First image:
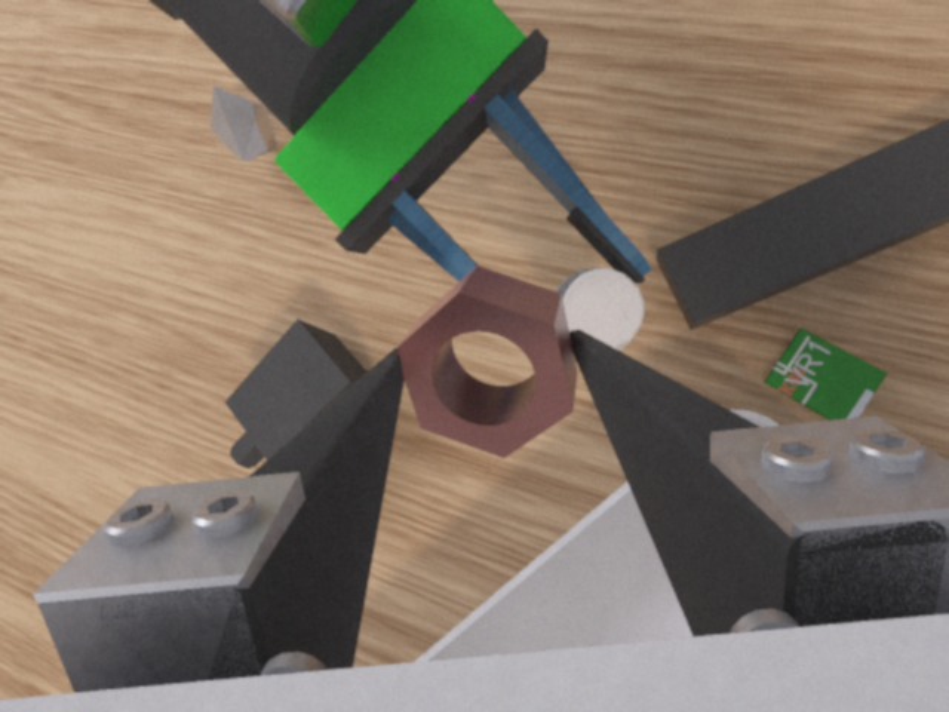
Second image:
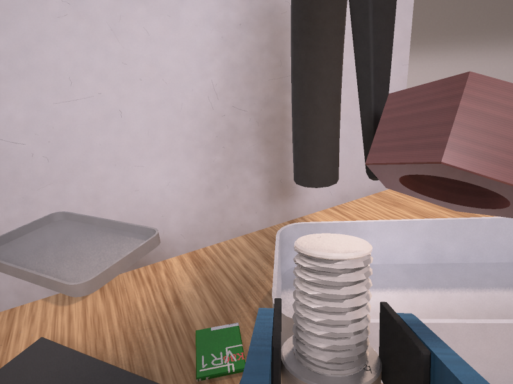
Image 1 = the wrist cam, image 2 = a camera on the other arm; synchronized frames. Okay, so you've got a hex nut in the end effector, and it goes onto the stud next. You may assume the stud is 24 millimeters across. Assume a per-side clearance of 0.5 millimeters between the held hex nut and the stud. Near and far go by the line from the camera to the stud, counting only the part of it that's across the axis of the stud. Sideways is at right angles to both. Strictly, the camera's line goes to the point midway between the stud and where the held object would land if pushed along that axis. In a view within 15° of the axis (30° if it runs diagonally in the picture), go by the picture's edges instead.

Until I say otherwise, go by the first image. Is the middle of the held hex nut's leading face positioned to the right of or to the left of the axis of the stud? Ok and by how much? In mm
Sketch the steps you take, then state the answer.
Leading end at (497, 344), stud at (602, 309)
Gap along the axis ≈ 17.2 mm
Pushed straight on, it lands at (503, 342)
Its miss has a component of 98.8 px to the left
Scale that way ≈ 3.47 px/mm
Offset = 98.8 / 3.47 = 28.5 mm
=> 28.5 mm left
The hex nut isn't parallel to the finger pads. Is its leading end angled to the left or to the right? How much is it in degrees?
14 degrees right
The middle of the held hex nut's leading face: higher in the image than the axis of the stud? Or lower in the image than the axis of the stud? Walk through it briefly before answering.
Leading end at (497, 344), stud at (602, 309)
Gap along the axis ≈ 17.2 mm
Pushed straight on, it lands at (503, 342)
Its miss has a component of 33.2 px toward the bottom of the picture
Scale that way ≈ 3.45 px/mm
Offset = 33.2 / 3.45 = 9.6 mm
=> Lower
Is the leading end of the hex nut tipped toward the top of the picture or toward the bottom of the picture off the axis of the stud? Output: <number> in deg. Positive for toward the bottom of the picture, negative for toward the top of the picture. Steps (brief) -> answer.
Leading end at (497, 344)
20 mm back along its center line: (483, 379)
If it were straight, that would be at (489, 346)
The difference has a component of 33.5 px toward the bottom of the picture
At about 4.28 px/mm, that's 33.5 / 4.28 = 7.8 mm
Its back end leans asin(7.8 / 20) = 23° that way, so its leading end points toward the top of the picture
=> -23
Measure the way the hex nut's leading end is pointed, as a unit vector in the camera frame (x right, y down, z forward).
[0.21, -0.43, 0.88]
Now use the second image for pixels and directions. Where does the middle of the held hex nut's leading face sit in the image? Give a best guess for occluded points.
(450, 192)
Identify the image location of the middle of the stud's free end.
(332, 242)
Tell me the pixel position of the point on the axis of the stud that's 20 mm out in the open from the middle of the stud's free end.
(334, 176)
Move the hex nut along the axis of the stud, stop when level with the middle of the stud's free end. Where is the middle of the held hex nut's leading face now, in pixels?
(445, 257)
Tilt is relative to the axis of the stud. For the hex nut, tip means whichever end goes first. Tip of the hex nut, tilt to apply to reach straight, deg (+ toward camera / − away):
-19°
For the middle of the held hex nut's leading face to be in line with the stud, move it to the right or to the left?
Left
